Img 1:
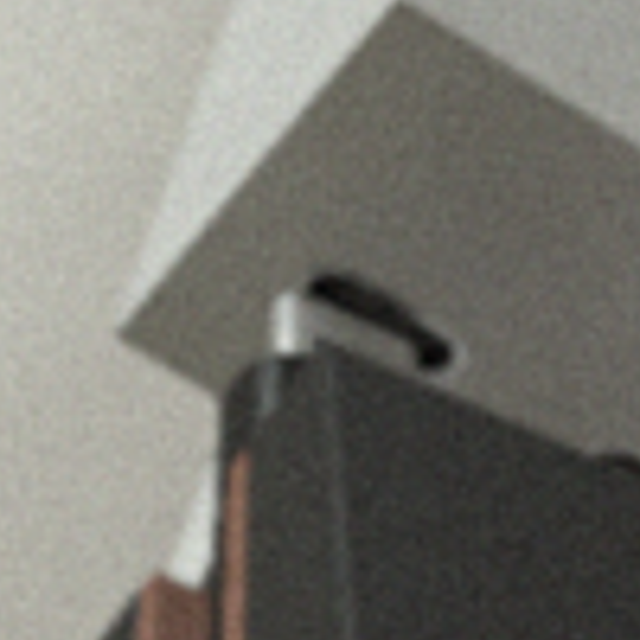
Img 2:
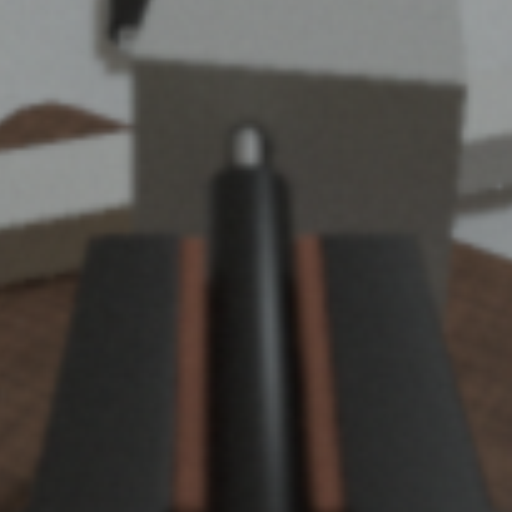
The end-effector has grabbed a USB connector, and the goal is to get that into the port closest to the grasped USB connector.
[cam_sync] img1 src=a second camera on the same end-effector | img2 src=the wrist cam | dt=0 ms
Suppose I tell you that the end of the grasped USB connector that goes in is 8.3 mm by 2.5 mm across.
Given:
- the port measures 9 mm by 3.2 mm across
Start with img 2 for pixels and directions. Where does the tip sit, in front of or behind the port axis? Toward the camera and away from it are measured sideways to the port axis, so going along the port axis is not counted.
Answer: in front

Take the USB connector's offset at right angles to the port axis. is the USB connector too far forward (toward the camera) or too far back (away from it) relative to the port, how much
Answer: too far forward, 1.9 mm

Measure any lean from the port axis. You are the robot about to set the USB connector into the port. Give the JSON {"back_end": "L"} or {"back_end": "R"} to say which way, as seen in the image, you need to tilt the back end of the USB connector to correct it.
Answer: {"back_end": "L"}

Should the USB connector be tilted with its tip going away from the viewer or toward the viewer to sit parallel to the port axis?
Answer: away

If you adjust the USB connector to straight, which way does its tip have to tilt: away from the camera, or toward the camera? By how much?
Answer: Away from the camera, 8 degrees

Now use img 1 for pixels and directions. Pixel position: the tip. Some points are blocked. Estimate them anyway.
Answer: (342,330)

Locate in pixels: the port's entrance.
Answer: (379,323)

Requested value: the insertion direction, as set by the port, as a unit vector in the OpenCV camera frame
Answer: [0.24, -0.51, 0.83]

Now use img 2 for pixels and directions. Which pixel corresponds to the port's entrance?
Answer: (249,169)

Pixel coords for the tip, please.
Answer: (247,163)

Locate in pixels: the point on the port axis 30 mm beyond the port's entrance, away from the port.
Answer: (211,399)

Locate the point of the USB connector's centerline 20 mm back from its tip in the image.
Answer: (252,337)

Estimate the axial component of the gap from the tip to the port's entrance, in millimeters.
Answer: 2.0 mm

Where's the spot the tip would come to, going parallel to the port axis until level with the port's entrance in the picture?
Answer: (249,152)

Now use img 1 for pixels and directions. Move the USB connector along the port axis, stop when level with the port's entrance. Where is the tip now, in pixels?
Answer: (348,305)

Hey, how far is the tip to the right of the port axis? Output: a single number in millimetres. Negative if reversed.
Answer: -1.8

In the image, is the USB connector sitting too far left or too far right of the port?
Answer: Left

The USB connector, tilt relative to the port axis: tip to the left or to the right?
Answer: left

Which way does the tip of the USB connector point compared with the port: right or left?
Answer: Left
